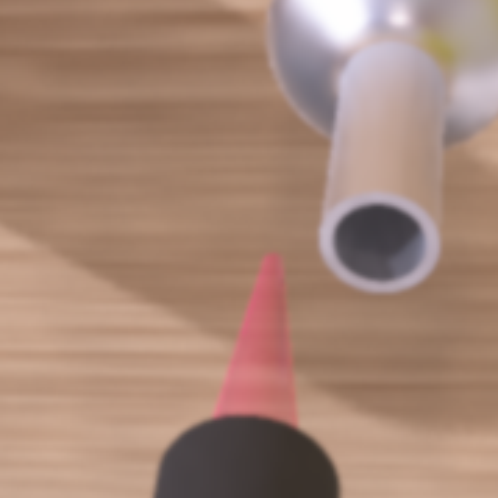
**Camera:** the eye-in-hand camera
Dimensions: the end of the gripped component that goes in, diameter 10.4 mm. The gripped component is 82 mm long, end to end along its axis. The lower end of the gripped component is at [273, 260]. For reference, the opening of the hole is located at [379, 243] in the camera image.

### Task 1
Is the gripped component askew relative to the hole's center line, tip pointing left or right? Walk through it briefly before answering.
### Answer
Tip at [273, 260]
30 mm back along its center line: [252, 447]
If it were straight, that would be at [239, 446]
The difference has a component of 12.8 px right
At about 10.12 px/mm, that's 12.8 / 10.12 = 1.3 mm
Its tail end leans asin(1.3 / 30) = 2° that way, so its tip points left
So: Left

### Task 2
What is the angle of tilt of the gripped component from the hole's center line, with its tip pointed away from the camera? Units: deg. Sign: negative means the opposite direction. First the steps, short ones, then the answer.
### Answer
Tip at [273, 260]
30 mm back along its center line: [252, 447]
If it were straight, that would be at [239, 446]
The difference has a component of 1.0 px closer to the camera
At about 7.85 px/mm, that's 1.0 / 7.85 = 0.1 mm
Its tail end leans asin(0.1 / 30) = 0° that way
So: 0

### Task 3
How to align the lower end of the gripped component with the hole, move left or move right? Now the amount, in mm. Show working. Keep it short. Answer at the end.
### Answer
Tip at [273, 260], hole at [379, 243]
Gap along the axis ≈ 3.9 mm
Pushed straight in, it lands at [277, 239]
Its miss has a component of 101.8 px left
Scale that way ≈ 8.54 px/mm
Offset = 101.8 / 8.54 = 11.9 mm
So: Right, 11.9 mm

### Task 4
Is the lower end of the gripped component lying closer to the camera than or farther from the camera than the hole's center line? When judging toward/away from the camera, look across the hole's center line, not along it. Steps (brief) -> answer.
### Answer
Tip at [273, 260], hole at [379, 243]
Gap along the axis ≈ 3.9 mm
Pushed straight in, it lands at [277, 239]
Its miss has a component of 12.0 px farther from the camera
Scale that way ≈ 7.05 px/mm
Offset = 12.0 / 7.05 = 1.7 mm
So: Farther

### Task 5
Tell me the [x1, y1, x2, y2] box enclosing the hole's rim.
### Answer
[332, 203, 426, 281]

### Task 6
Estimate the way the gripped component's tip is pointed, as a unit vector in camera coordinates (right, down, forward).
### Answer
[0.07, -0.38, 0.92]

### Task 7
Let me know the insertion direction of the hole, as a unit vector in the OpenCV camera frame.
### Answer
[0.11, -0.38, 0.92]

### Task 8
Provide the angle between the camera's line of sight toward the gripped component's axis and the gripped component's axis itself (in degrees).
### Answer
37 degrees
